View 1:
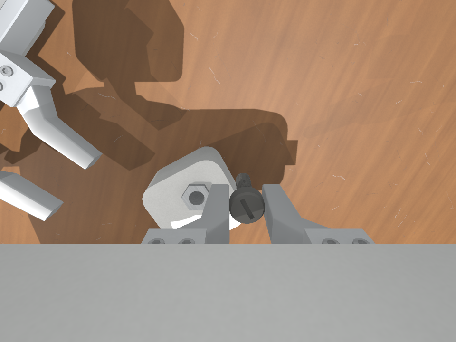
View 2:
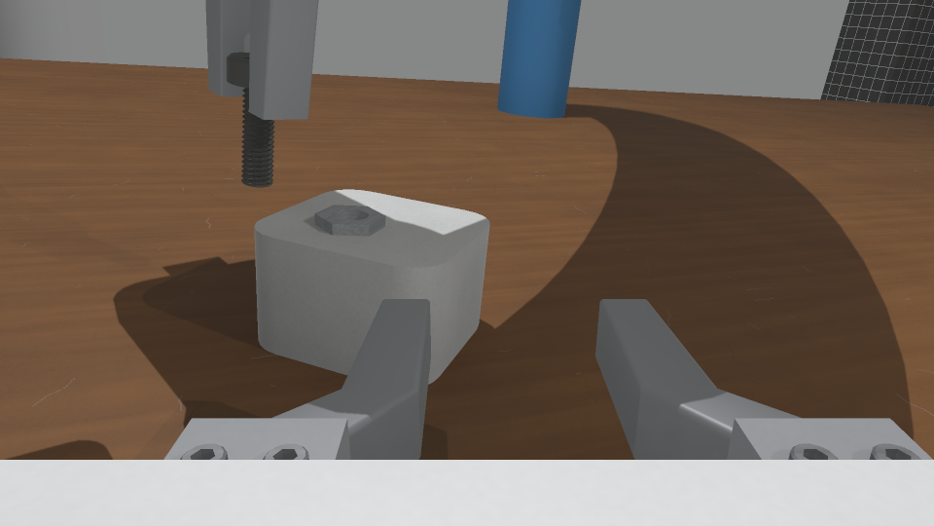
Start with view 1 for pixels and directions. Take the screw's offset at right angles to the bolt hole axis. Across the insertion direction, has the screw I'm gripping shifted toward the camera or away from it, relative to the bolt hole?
It has shifted toward the camera.
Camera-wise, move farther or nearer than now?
Farther
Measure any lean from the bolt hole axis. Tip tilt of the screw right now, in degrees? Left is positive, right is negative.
-4°
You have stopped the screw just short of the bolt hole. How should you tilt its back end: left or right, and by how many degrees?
Right, 4°
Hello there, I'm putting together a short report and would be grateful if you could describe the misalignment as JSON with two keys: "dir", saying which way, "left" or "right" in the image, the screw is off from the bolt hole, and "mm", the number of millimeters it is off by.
{"dir": "right", "mm": 26.3}
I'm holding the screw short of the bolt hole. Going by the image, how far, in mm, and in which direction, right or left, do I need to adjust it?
26.3 mm, left
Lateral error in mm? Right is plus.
26.3 mm
